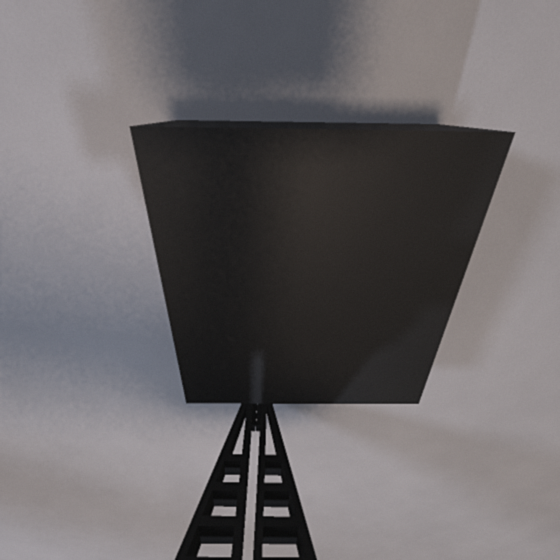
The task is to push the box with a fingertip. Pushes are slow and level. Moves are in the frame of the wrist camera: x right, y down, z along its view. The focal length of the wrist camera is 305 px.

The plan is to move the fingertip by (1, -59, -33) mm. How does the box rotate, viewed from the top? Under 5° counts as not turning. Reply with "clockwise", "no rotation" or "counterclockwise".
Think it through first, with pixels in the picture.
The push goes from (257, 399) to (252, 271).
In the picture, it goes mostly up.
The center of mass is at (305, 270). Projected to the push's height, it's at (303, 258).
The push's line passes left of the center of mass.
Pushing up, left of the center of mass, turns it clockwise.
Answer: clockwise

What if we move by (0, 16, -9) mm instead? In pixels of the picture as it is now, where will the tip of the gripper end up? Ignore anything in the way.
(256, 444)

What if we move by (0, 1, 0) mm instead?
(257, 401)
